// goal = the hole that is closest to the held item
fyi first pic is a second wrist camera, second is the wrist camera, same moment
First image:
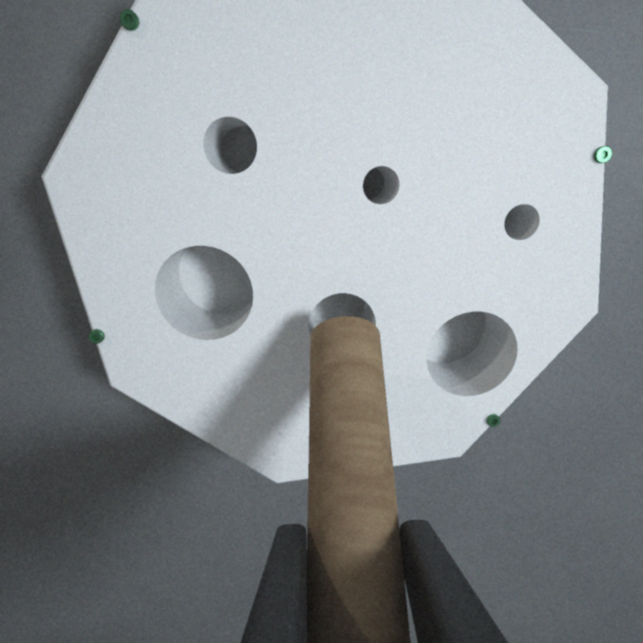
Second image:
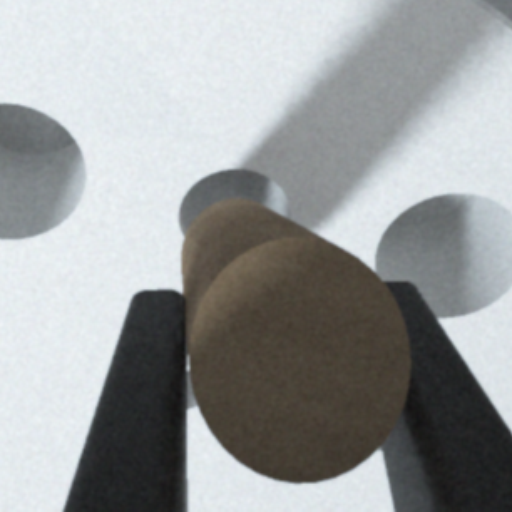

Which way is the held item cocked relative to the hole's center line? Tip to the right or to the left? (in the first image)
right
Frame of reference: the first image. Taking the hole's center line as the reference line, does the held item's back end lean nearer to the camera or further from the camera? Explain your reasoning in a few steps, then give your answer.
Tip at (345, 337)
50 mm back along its center line: (351, 494)
If it were straight, that would be at (363, 415)
The difference has a component of 96.0 px further from the camera
At about 3.53 px/mm, that's 96.0 / 3.53 = 27.2 mm
Its back end leans asin(27.2 / 50) = 33° that way, so its tip points nearer to the camera
Answer: further
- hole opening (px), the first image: (342, 325)
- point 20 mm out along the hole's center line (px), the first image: (347, 346)
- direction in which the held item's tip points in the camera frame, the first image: [0.00, -0.79, 0.61]
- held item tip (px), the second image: (237, 258)
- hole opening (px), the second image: (234, 216)
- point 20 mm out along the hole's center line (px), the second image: (239, 285)
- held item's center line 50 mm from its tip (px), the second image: (263, 299)
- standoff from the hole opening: 12.7 mm
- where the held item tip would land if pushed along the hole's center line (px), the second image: (234, 217)
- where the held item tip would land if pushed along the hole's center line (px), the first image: (342, 325)
